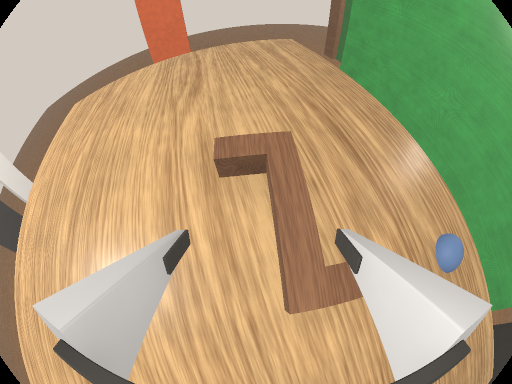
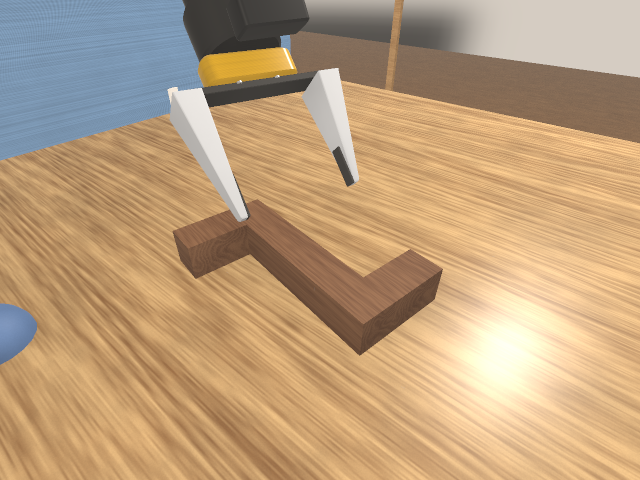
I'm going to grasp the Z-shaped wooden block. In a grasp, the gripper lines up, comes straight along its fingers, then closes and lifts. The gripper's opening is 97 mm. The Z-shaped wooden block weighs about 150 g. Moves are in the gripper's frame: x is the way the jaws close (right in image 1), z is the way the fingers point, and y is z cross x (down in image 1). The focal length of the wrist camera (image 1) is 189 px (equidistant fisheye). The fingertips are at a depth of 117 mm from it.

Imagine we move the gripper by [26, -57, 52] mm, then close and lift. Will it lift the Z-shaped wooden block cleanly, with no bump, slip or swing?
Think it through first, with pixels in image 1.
Open fingertips: [234, 144] and [346, 146]
Their height above the table: 53 mm
Way in: clear.
Between the pads: nothing. They close 25 mm short of it.
Answer: No
